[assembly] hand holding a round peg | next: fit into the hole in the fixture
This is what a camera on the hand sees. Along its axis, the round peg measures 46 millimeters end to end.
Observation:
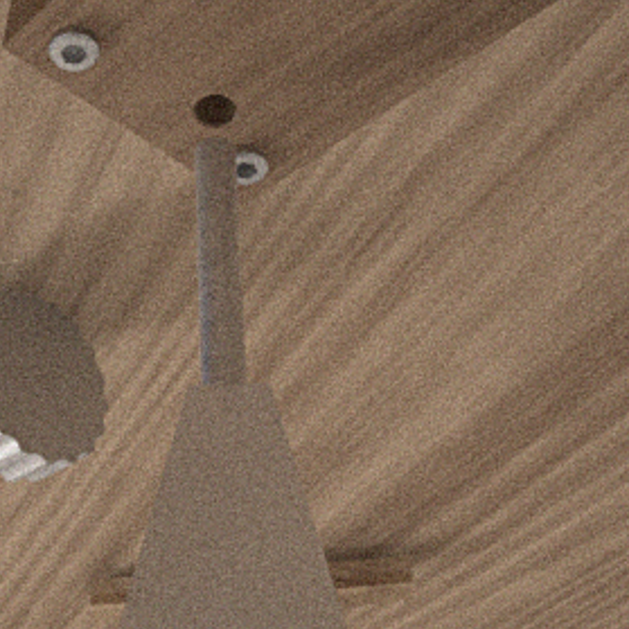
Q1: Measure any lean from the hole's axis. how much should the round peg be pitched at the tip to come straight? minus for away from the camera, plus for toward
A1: -7°
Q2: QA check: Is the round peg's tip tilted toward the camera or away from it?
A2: The tip is tilted 7° toward the camera.
